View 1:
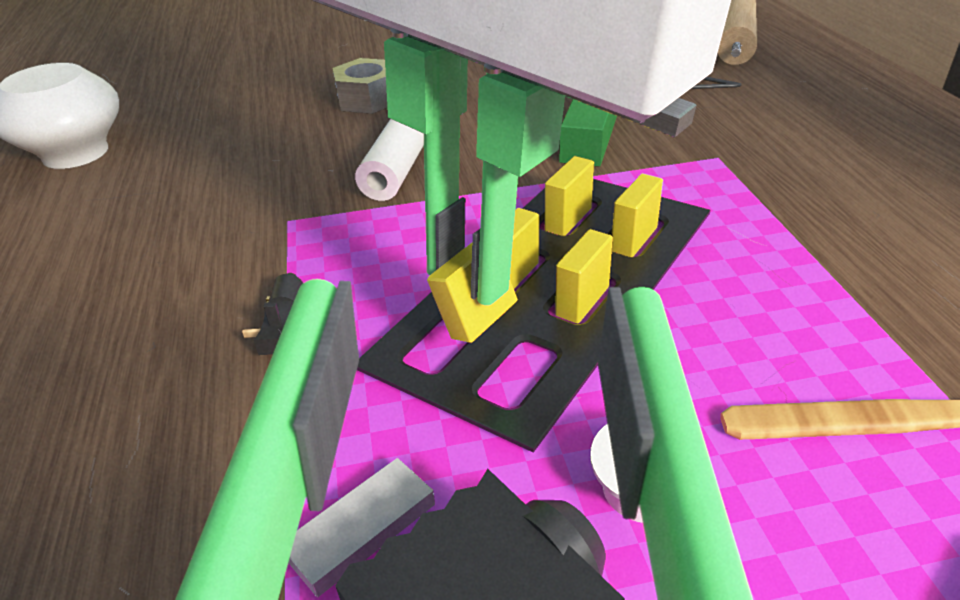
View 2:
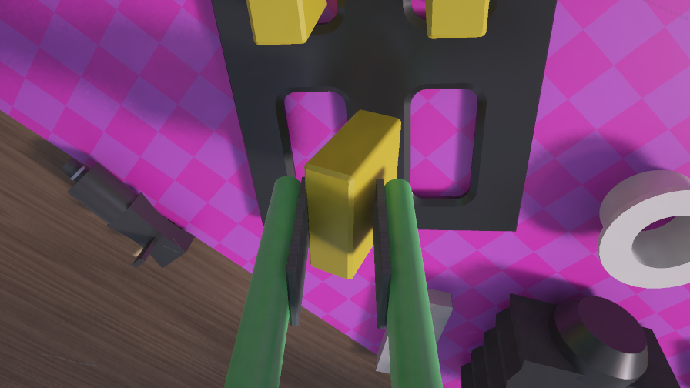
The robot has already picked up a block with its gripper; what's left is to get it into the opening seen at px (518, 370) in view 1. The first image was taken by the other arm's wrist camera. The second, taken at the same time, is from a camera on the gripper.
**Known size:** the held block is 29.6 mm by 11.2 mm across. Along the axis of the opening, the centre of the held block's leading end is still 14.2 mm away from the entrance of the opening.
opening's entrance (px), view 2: x=442, y=150
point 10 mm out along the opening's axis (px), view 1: x=517, y=350
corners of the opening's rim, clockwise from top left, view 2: x=411, y=91, x=480, y=90, x=469, y=201, x=410, y=201
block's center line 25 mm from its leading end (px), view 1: x=463, y=263
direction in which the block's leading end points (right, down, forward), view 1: [0.32, 0.83, 0.45]
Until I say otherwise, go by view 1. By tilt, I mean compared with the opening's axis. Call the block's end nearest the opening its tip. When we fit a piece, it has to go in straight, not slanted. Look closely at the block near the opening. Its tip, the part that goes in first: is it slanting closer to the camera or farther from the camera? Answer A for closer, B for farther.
A
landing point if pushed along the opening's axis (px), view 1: x=486, y=347
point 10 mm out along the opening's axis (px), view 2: x=443, y=170
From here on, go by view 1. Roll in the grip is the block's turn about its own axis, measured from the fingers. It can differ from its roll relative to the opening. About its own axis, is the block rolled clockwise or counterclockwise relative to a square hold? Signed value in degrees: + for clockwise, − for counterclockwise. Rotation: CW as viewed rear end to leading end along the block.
-1
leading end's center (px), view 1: x=485, y=320
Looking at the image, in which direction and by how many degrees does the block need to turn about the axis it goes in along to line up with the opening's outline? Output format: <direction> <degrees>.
counterclockwise 5
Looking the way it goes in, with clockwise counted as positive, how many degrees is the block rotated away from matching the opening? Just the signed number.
+5
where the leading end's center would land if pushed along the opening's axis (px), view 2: x=380, y=136
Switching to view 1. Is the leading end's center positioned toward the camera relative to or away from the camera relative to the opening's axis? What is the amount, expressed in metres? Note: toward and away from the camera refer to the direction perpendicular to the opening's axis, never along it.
away, 0.0132 m
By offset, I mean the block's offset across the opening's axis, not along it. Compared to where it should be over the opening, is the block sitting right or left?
left
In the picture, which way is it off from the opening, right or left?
left
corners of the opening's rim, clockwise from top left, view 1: x=522, y=335, x=561, y=350, x=513, y=409, x=472, y=391
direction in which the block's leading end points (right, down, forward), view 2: [0.44, -0.55, 0.71]
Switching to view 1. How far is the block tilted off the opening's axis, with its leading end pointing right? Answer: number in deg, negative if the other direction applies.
+16
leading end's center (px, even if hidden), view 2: x=377, y=164
